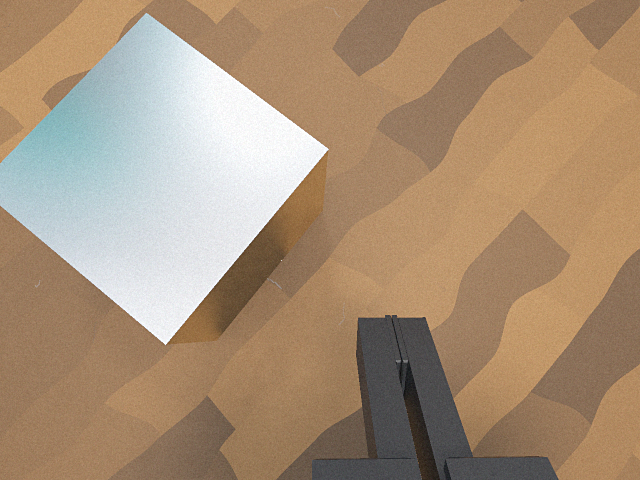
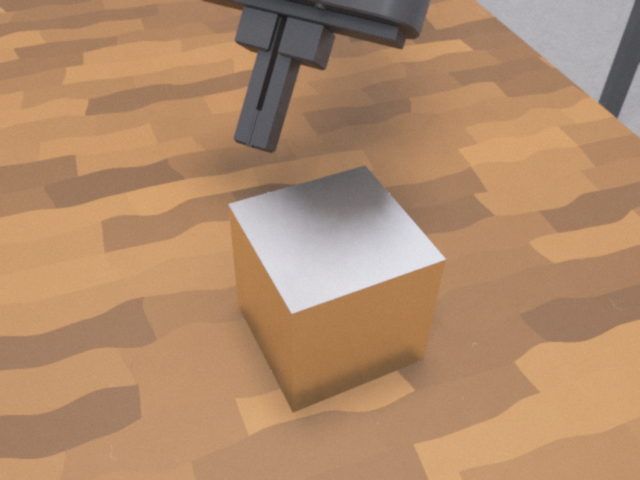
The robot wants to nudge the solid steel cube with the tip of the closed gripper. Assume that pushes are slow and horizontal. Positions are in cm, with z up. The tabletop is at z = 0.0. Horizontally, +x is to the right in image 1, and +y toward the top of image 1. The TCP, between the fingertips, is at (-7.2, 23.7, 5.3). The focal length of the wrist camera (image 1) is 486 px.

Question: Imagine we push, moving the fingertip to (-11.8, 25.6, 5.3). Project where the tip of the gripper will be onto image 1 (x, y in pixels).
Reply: (205, 256)

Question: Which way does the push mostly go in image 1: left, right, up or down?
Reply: left

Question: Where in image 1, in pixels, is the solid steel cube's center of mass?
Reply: (186, 200)

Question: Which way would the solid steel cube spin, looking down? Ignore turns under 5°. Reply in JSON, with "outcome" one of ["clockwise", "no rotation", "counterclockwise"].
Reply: {"outcome": "clockwise"}
